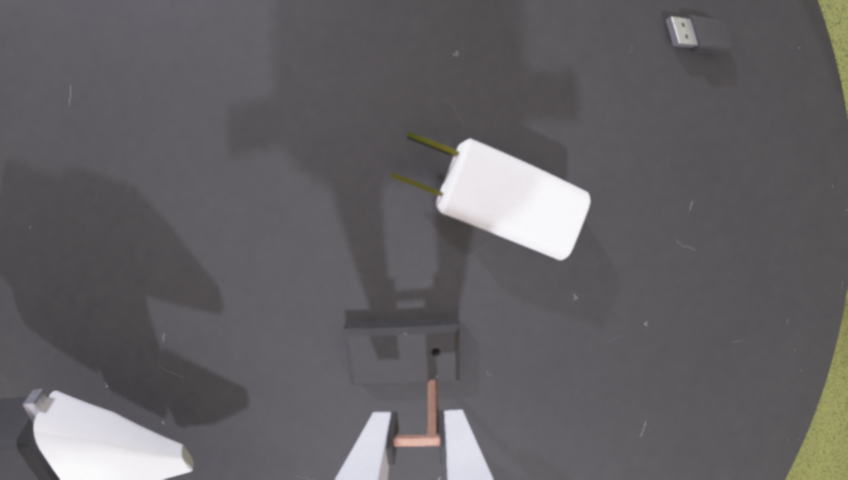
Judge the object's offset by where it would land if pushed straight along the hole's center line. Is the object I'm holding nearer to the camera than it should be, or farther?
It's farther than it should be.
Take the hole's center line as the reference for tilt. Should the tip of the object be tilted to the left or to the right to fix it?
The tip should be tilted to the left.
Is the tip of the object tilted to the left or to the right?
The tip is tilted to the right.
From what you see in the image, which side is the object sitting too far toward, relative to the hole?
The left
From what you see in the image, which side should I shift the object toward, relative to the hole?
The right
